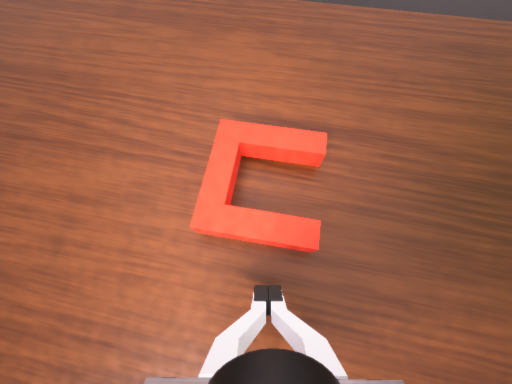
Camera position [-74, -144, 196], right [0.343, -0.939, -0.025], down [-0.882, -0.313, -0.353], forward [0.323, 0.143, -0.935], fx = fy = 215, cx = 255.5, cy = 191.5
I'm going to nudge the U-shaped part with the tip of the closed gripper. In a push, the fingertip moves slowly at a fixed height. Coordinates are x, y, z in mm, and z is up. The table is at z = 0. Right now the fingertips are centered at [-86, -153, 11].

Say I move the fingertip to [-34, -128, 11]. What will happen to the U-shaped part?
It slides along with almost no turn.

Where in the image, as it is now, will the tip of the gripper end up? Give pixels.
[259, 220]

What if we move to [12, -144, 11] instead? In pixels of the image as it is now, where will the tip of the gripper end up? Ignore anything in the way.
[292, 180]

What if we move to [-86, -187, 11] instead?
[309, 309]
